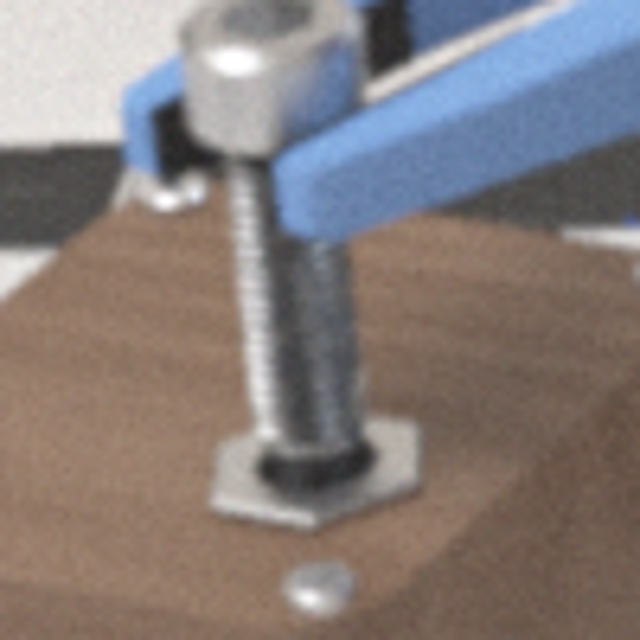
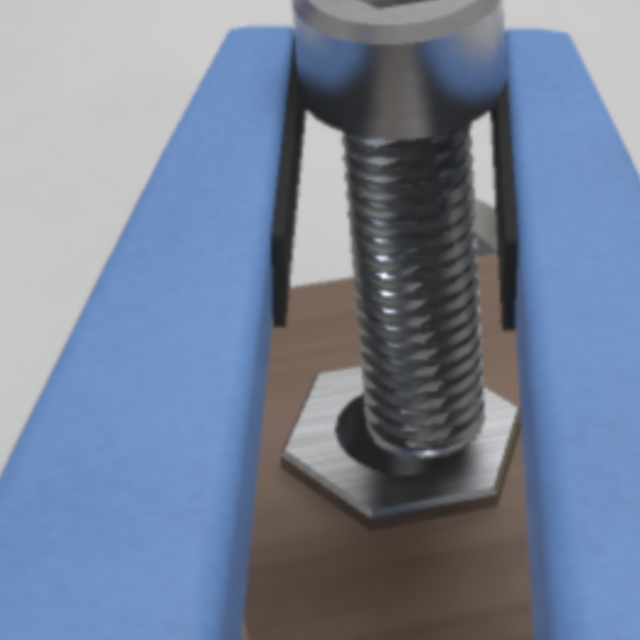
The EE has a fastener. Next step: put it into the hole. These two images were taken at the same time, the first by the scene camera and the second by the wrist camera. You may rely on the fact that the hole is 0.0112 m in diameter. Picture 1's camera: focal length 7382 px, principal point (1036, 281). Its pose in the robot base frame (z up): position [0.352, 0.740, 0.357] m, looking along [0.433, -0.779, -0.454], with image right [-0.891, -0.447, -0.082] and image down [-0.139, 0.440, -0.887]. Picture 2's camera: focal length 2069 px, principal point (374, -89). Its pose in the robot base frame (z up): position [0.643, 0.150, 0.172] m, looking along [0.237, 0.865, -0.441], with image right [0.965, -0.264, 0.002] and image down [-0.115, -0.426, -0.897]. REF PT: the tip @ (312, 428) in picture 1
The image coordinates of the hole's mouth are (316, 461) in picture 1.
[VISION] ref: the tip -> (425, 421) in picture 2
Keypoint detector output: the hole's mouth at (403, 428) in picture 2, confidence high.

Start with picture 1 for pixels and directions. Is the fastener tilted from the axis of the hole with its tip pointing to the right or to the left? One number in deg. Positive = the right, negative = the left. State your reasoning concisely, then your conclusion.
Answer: Tip at (312, 428)
30 mm back along its center line: (279, 125)
If it were straight, that would be at (267, 117)
The difference has a component of 11.2 px to the right
At about 11.88 px/mm, that's 11.2 / 11.88 = 0.9 mm
Its top leans asin(0.9 / 30) = 2° that way, so its tip points to the left
Answer: -2
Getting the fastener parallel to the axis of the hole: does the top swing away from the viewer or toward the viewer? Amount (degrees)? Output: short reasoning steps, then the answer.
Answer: If it were straight, the fastener would be seen about 63° from end-on
It's seen about 59° from end-on
Its top leans 63 - 59 = 4° toward the viewer, so its tip points away from the viewer
Answer: away, 4 deg
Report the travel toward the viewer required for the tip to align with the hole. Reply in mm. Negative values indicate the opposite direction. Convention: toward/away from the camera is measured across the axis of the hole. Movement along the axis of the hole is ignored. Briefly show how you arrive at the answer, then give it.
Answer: Picture 1: tip at (312, 428), hole at (316, 461)
Picture 2: tip at (425, 421), hole at (403, 428)
Let g be the gap along the axis, d the offset away from picture 1's camera, and s the offset to the right in picture 1
s ≈ 0.1 mm
In picture 1 it looks 2.9 mm out along the axis: 0.89 g + 0.47 d = 2.9
In picture 2 it looks 0.6 mm out along the axis: 0.76 g - 0.4 d - 0.51 s = 0.6
Solving: g = 2.1 mm, d = 2.3 mm
Answer: 2.3
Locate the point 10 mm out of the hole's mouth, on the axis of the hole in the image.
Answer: (301, 359)
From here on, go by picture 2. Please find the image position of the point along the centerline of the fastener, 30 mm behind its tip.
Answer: (404, 103)
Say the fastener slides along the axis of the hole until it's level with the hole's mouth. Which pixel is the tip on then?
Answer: (425, 441)
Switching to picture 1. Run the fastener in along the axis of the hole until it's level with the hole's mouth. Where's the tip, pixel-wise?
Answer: (315, 449)
